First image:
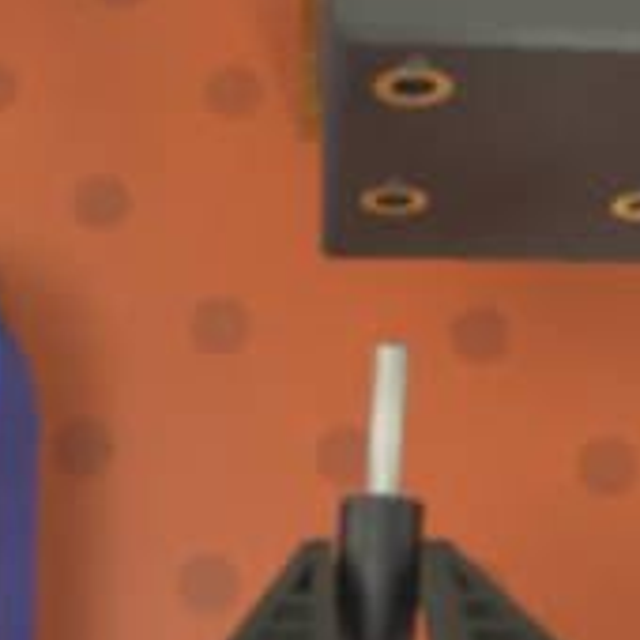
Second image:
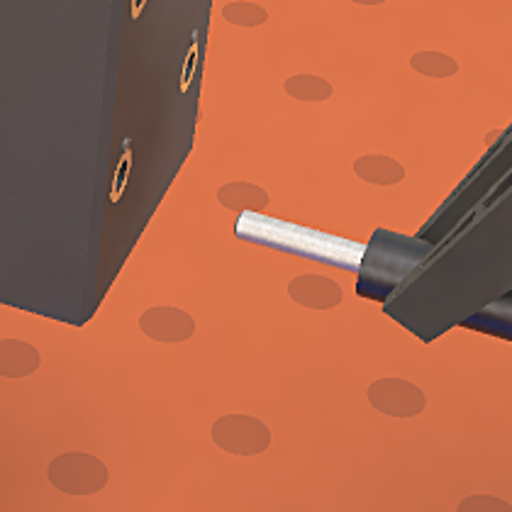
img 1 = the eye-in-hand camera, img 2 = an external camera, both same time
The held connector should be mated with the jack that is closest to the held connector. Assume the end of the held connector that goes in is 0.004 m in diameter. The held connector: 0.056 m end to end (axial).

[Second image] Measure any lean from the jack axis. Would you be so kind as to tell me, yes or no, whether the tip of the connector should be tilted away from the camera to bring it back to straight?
No
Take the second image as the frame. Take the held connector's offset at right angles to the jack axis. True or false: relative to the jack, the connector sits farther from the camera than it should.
True
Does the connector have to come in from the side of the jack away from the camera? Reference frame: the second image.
Yes
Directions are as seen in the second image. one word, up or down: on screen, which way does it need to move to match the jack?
up
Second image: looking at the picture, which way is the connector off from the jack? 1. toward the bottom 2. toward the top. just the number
1
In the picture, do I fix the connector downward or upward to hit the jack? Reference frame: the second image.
Fix it upward in the picture.
